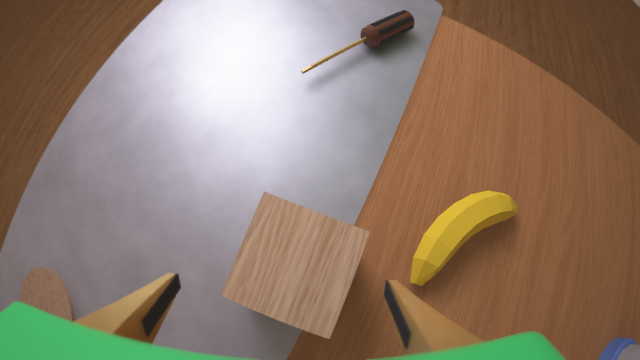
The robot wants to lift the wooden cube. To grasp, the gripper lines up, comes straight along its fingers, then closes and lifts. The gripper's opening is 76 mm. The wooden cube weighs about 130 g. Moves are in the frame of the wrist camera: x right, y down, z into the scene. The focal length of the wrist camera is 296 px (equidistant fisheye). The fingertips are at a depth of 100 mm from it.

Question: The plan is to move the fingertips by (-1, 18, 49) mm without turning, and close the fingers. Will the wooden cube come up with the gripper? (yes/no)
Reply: yes
